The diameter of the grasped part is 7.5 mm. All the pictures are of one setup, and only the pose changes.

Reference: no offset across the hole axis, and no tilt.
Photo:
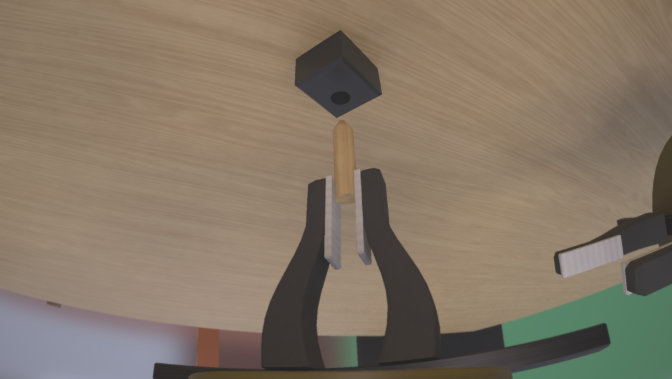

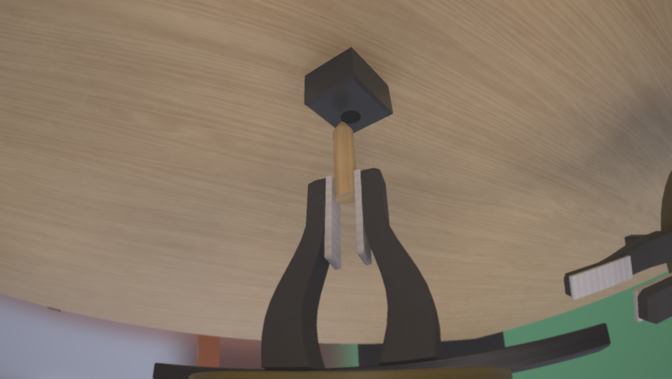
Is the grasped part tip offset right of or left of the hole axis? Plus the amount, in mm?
3.3 mm left
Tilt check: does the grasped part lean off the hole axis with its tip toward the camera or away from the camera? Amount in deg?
2 deg away
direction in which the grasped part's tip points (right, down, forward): [-0.04, -0.85, 0.53]

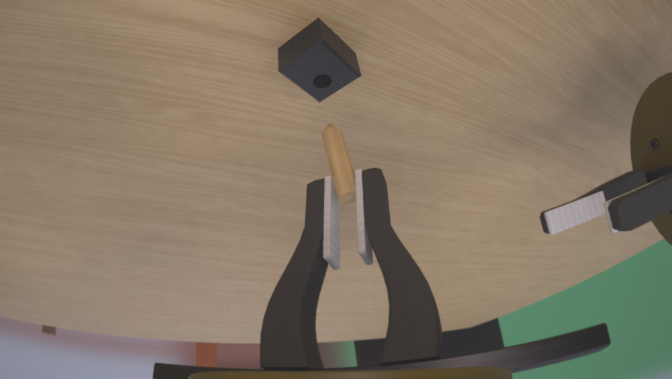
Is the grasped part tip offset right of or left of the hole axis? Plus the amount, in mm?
0.4 mm right
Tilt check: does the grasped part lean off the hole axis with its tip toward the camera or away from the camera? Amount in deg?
2 deg away
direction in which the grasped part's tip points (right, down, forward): [-0.21, -0.82, 0.53]

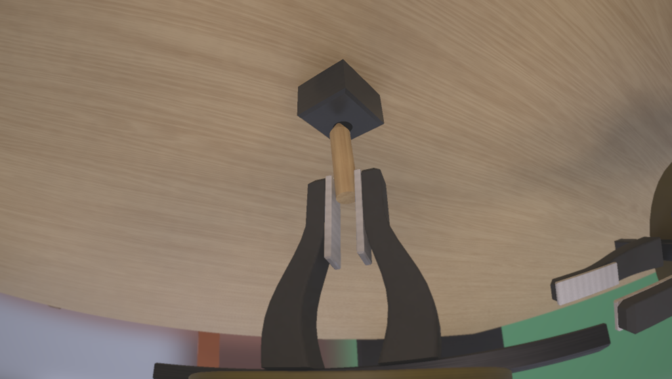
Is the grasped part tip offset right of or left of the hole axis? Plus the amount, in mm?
1.5 mm left
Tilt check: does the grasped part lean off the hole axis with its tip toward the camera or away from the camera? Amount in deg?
4 deg away
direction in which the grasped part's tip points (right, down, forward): [-0.08, -0.83, 0.55]

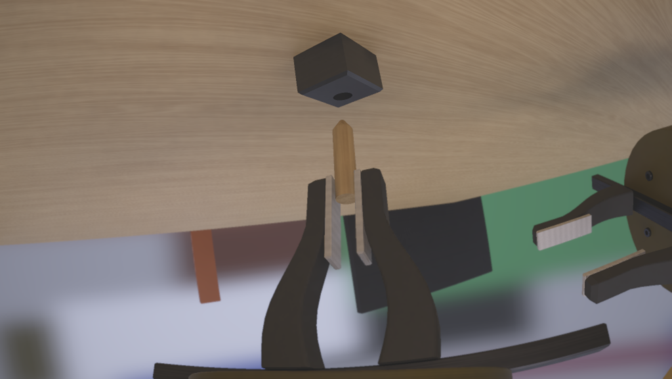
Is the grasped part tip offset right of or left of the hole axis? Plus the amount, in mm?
1.8 mm left
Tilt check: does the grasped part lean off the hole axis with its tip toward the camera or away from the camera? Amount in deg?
22 deg away
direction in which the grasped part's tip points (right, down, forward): [-0.04, -0.87, 0.49]

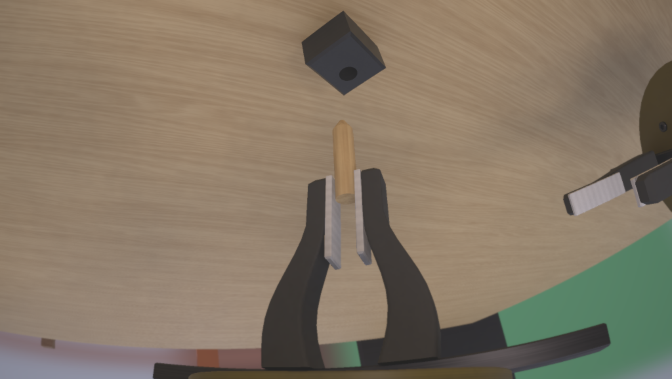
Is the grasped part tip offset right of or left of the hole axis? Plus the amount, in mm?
7.1 mm left
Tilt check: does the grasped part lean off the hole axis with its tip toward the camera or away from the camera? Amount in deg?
1 deg toward
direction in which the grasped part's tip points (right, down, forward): [-0.04, -0.87, 0.49]

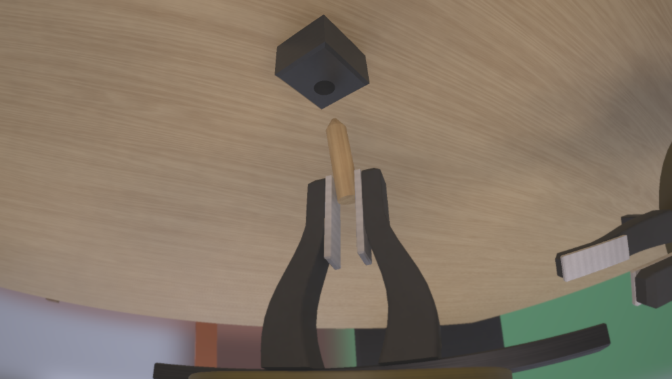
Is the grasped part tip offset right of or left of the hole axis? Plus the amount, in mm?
3.0 mm right
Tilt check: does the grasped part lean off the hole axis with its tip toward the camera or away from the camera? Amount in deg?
2 deg toward
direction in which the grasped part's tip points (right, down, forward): [-0.15, -0.89, 0.43]

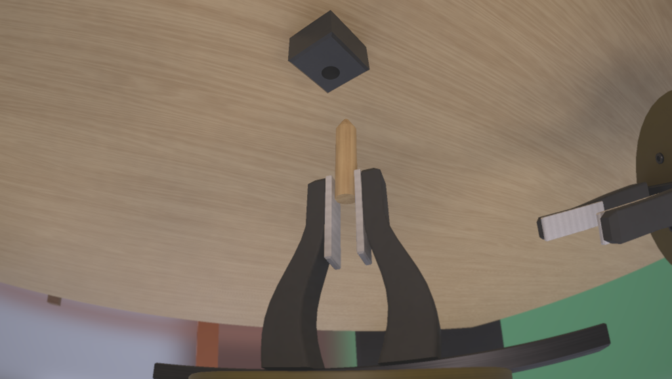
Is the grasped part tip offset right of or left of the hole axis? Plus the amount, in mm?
4.8 mm right
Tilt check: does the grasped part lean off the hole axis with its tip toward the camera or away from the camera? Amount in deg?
1 deg toward
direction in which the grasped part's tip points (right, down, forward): [0.01, -0.88, 0.47]
